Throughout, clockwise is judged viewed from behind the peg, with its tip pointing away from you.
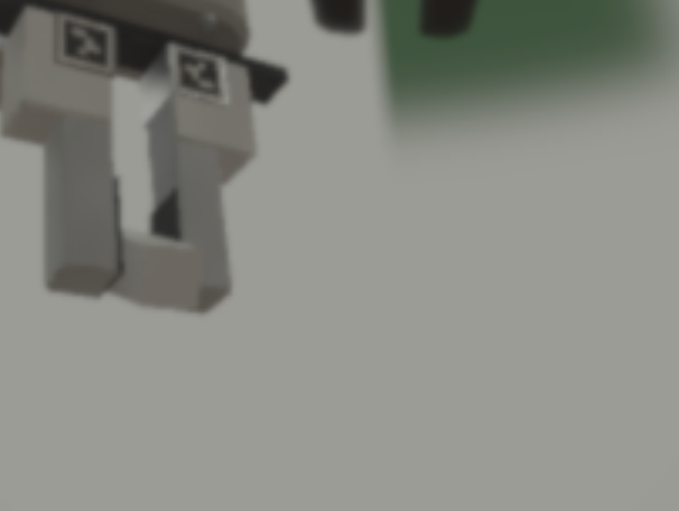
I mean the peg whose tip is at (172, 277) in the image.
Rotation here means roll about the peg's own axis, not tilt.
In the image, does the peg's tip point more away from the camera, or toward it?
Toward
